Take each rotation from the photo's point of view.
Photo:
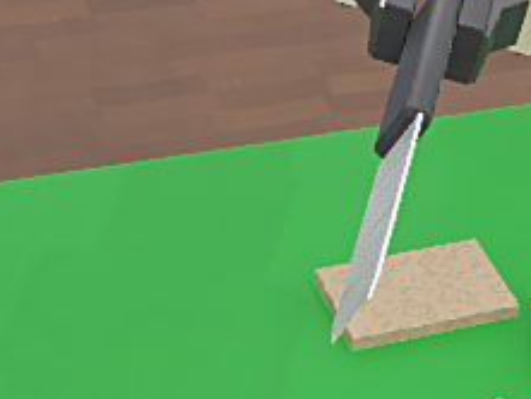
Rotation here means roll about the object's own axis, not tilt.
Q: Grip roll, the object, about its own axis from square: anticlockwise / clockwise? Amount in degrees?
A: 18° clockwise
